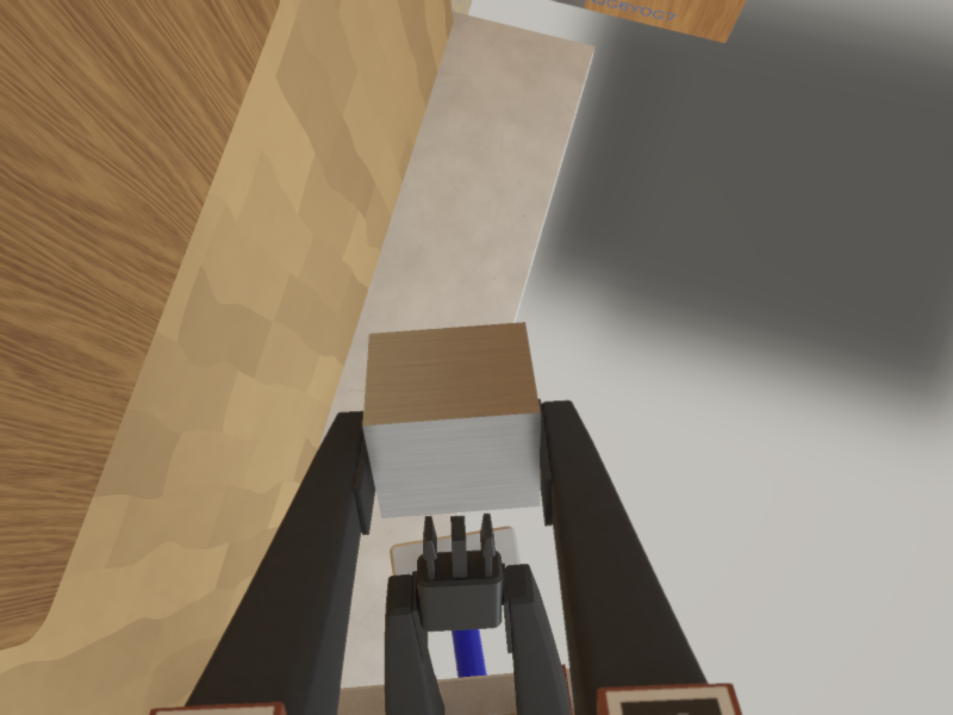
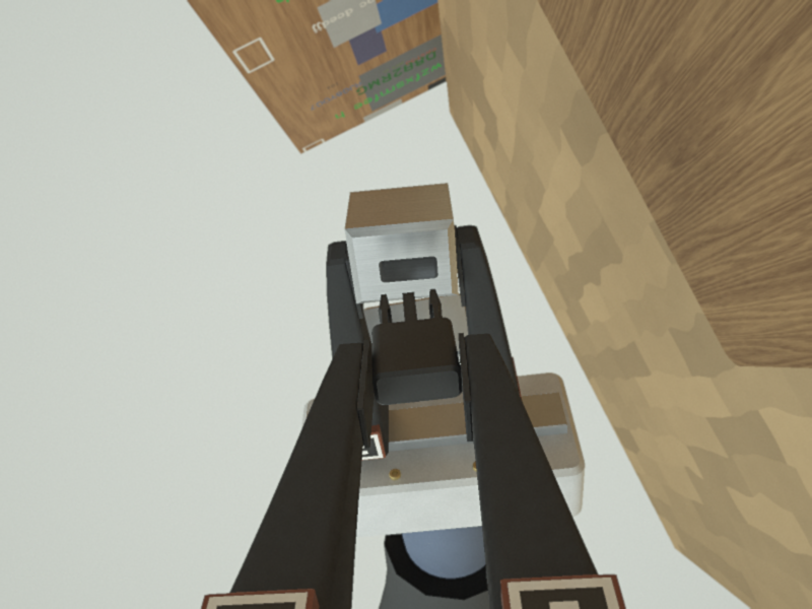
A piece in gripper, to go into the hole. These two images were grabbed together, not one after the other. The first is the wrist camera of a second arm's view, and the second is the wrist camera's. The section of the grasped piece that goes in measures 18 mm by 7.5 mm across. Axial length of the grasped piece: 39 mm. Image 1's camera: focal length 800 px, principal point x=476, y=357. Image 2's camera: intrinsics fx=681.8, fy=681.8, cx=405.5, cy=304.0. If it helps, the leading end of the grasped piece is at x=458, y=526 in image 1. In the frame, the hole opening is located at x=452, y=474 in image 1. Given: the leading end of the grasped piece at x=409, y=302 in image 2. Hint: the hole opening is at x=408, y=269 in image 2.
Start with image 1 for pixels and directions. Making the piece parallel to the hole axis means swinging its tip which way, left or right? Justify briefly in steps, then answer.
Tip at x=458, y=526
30 mm back along its center line: x=460, y=595
If it were straight, that would be at x=465, y=595
The difference has a component of 4.7 px left
At about 3.74 px/mm, that's 4.7 / 3.74 = 1.3 mm
Its rear end leans asin(1.3 / 30) = 2° that way, so its tip points right
So: left
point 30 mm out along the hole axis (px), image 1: x=460, y=552
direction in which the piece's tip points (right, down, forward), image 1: [-0.01, -0.75, -0.66]
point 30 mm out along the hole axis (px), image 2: x=409, y=323
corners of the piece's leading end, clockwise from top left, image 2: x=380, y=294, x=435, y=288, x=437, y=309, x=383, y=315
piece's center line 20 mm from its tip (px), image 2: x=413, y=342
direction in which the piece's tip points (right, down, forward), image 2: [-0.05, -0.54, 0.84]
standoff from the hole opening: 19.2 mm
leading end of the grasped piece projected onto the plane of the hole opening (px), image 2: x=408, y=269
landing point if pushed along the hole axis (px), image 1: x=452, y=474
